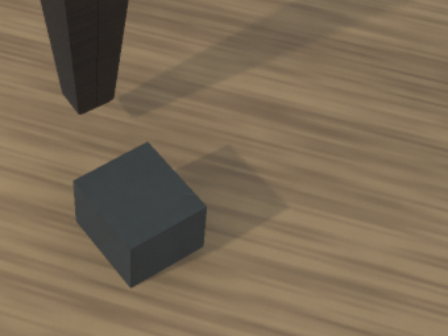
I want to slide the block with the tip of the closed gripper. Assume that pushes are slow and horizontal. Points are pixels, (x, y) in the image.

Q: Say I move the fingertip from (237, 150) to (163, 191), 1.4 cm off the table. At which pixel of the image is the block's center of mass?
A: (139, 214)

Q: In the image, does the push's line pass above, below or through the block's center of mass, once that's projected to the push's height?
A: Through it

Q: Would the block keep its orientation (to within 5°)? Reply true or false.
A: true
